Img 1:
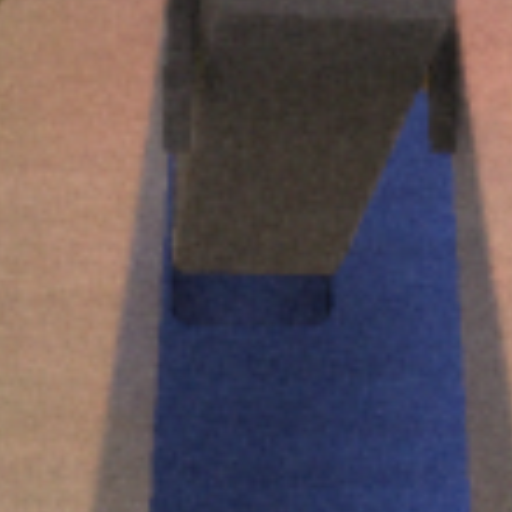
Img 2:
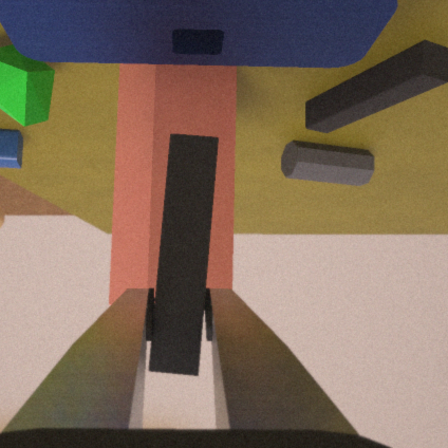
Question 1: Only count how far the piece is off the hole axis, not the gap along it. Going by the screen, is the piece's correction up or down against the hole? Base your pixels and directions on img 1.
The correction is up on the screen.
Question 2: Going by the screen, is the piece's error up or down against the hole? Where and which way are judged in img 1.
The error is down on the screen.
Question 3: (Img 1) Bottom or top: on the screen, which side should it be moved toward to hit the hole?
top
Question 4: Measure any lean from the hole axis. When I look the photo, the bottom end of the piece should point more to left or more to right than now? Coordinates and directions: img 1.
right
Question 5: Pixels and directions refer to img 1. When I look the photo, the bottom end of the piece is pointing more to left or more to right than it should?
left
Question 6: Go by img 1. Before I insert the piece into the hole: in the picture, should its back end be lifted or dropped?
Dropped
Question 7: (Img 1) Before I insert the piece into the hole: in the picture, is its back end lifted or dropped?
Lifted
